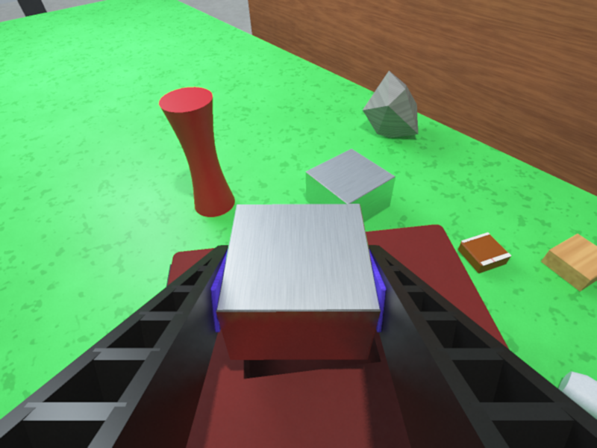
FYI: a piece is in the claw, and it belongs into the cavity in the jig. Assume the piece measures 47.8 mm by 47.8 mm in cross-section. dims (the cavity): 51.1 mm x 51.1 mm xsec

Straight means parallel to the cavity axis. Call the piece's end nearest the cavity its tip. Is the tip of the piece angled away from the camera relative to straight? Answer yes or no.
no
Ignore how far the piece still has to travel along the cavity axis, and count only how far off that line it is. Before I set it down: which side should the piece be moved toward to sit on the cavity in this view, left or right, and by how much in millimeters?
Right, 2.2 millimeters
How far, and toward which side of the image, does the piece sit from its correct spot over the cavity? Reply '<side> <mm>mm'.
left 2.2mm
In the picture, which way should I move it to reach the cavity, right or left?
right
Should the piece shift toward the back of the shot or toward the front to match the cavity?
Toward the back
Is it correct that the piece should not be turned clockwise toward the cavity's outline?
Yes
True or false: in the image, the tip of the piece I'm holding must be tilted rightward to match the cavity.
True
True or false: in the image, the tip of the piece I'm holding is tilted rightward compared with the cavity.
False
